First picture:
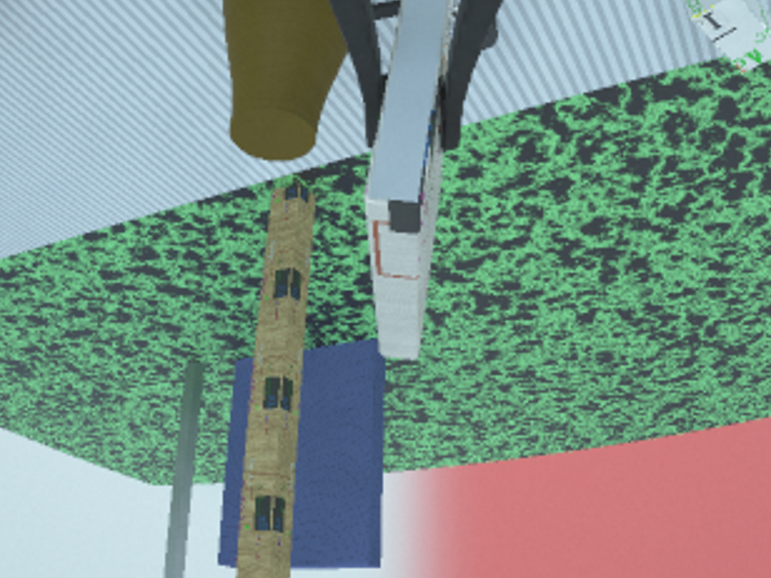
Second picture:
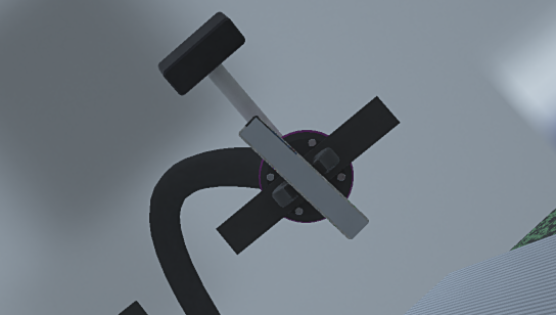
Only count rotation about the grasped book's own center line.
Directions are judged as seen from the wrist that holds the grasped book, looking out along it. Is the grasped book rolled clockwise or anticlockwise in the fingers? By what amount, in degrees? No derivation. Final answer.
clockwise, 7°
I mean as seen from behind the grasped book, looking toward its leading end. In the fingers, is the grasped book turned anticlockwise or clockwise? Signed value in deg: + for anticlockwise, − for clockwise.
-7
